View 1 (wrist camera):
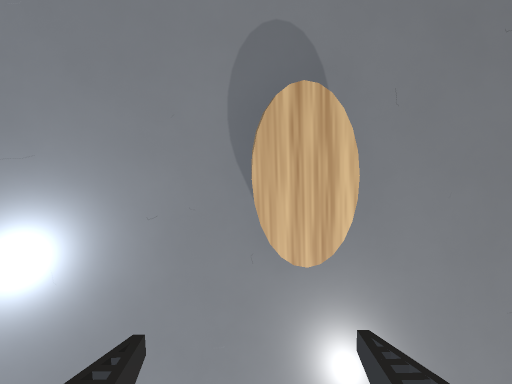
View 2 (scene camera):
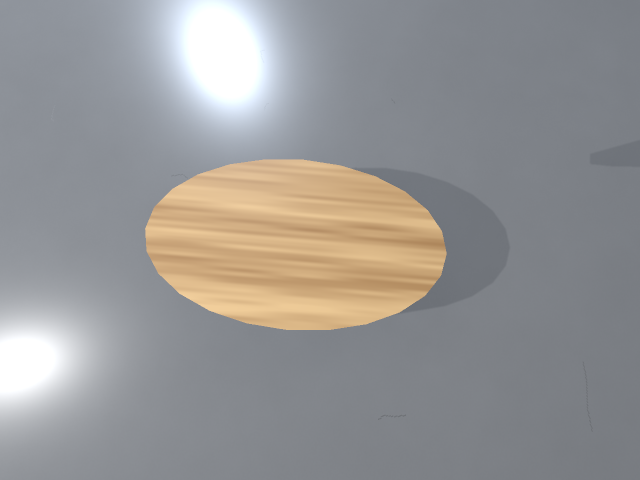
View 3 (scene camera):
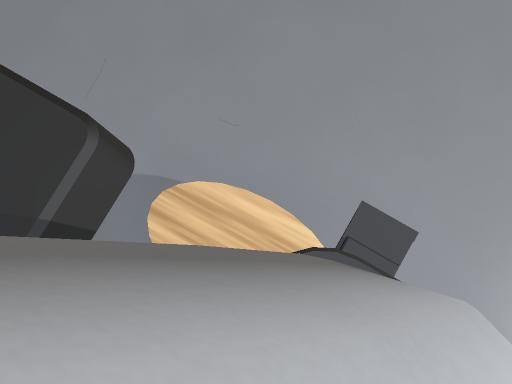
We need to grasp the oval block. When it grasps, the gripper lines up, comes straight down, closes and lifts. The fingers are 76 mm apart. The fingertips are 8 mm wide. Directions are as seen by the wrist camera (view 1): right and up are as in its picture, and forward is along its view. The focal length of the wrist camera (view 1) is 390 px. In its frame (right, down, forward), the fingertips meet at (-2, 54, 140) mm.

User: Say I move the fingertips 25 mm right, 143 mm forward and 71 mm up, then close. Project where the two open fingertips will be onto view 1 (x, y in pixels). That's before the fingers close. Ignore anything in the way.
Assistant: (236, 169) and (340, 167)

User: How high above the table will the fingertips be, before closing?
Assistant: 9 mm

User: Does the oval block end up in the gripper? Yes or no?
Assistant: No

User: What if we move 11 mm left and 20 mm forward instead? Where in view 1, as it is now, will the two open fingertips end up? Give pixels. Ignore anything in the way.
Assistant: (131, 325) and (316, 321)

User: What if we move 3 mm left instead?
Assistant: (138, 344) and (349, 340)

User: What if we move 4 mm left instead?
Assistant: (135, 344) and (346, 340)

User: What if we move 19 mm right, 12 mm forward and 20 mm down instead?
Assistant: (202, 383) and (396, 379)
